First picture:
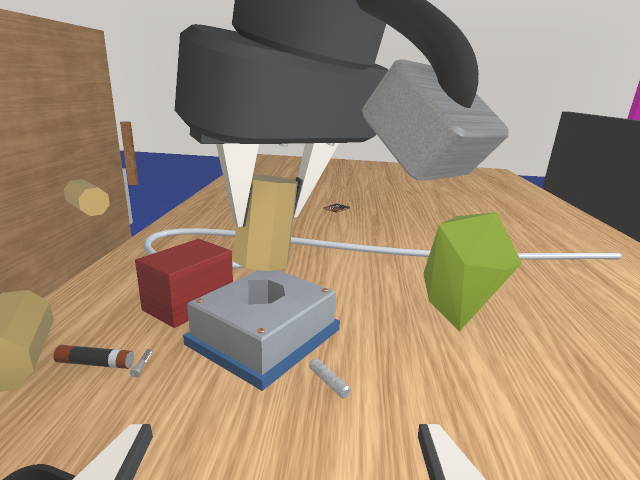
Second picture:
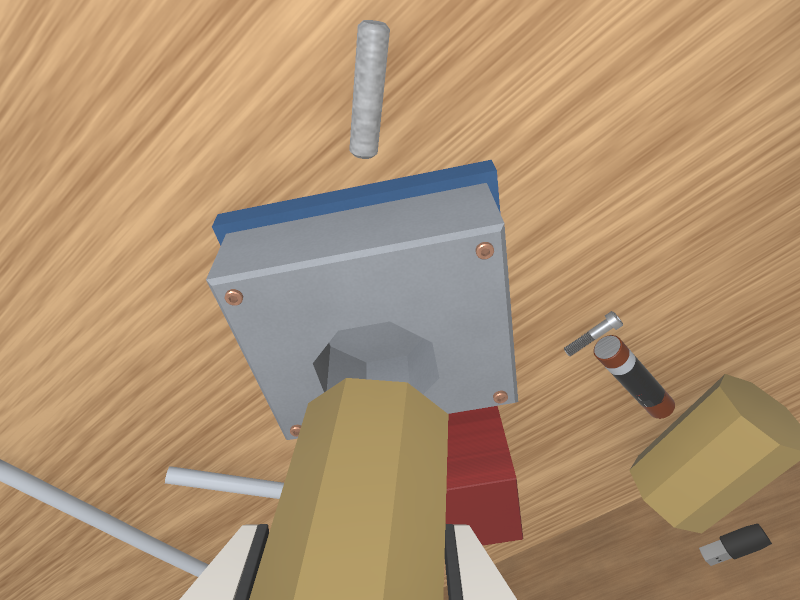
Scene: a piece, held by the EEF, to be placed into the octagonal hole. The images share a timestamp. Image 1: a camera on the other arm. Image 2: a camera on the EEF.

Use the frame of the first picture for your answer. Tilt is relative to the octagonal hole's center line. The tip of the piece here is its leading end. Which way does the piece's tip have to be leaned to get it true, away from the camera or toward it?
Away

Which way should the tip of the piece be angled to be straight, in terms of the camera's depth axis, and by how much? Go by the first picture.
Away from the camera, 6°

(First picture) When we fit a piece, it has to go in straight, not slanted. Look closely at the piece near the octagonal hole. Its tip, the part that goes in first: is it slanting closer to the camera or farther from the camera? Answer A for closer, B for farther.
A

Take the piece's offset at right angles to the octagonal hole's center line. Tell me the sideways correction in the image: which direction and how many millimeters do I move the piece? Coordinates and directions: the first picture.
Left, 1.8 mm

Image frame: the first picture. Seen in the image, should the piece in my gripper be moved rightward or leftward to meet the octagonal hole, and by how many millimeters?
Leftward, 1.8 mm

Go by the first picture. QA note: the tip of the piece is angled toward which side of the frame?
Left

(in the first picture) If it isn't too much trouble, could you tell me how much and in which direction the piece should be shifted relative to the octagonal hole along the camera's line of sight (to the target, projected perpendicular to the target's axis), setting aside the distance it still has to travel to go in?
2.4 mm away from the camera

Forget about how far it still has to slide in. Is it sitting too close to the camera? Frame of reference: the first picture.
Yes

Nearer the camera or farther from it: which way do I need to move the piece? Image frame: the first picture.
Farther from it.
